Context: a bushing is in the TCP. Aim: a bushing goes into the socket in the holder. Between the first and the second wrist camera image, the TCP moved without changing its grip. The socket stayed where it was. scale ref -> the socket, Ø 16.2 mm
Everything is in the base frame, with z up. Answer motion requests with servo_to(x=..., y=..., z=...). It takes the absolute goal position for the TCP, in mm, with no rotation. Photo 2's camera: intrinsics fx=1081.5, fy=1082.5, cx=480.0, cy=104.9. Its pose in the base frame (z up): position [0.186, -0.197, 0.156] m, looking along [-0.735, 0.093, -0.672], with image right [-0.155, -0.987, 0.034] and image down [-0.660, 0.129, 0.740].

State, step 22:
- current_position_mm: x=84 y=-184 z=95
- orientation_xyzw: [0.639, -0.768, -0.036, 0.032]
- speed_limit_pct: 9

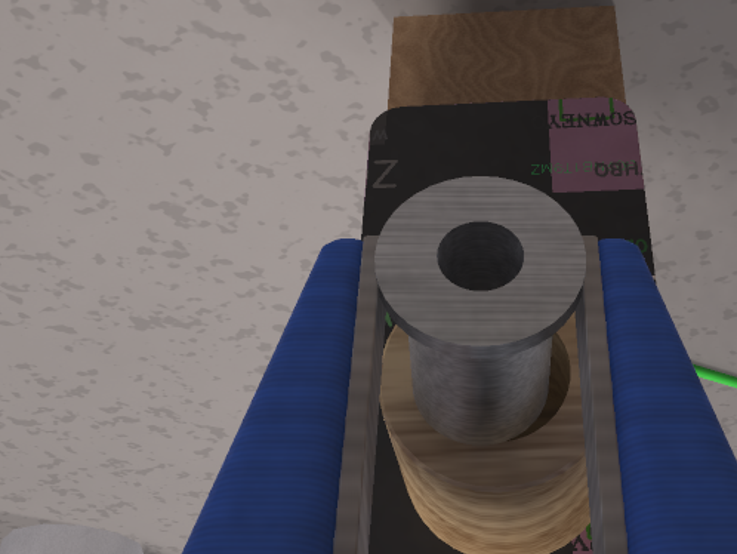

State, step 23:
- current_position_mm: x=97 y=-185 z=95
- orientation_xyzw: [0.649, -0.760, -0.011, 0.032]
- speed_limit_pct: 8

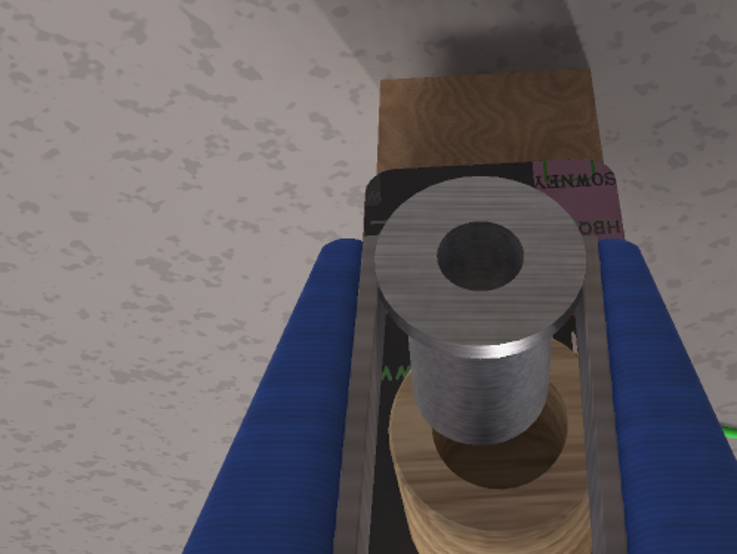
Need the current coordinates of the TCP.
x=97 y=-185 z=95
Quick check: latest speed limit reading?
8%
